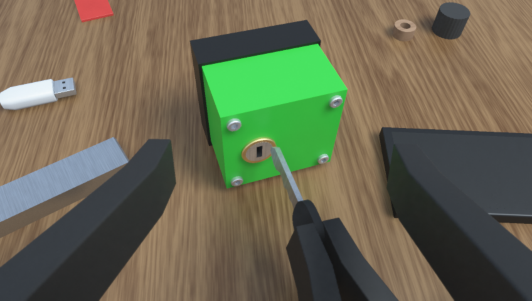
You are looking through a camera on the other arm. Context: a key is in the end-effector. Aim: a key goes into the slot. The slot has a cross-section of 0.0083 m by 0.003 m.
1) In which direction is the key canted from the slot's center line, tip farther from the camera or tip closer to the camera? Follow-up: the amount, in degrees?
closer, 1°
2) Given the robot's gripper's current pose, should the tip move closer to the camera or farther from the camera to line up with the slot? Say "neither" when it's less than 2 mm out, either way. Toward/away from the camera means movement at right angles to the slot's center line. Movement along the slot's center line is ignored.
farther
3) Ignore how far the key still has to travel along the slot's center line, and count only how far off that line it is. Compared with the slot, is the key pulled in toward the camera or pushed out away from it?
Pulled in
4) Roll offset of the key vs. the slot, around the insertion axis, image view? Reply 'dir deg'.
cw 9
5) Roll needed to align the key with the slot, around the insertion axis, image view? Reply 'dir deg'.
ccw 9
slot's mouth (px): (259, 151)
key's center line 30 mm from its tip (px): (296, 201)
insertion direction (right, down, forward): [-0.32, -0.75, 0.58]
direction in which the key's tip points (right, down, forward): [-0.32, -0.75, 0.57]
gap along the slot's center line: 4.5 mm
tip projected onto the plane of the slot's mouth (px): (270, 141)
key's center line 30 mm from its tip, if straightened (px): (296, 200)
